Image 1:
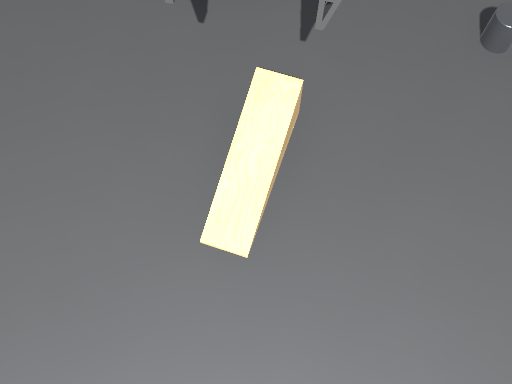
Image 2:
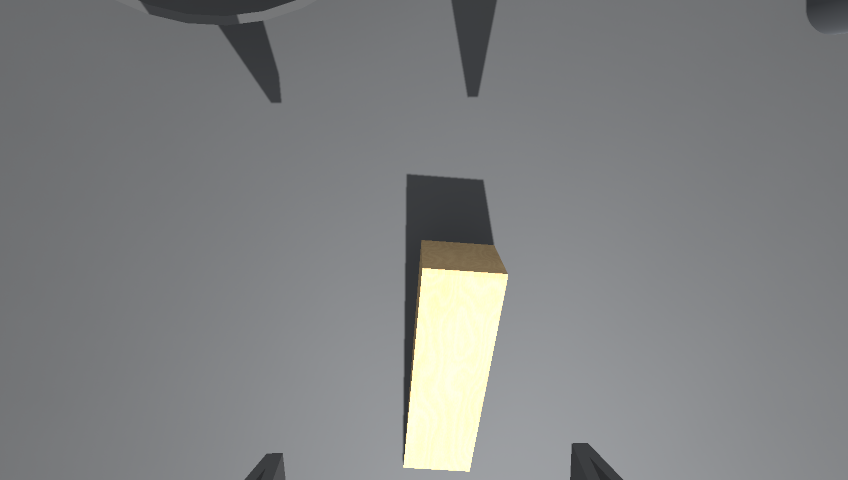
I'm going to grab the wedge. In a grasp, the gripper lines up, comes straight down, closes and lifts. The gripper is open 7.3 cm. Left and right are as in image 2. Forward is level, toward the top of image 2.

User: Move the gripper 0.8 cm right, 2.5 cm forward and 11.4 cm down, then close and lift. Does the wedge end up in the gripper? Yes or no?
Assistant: Yes
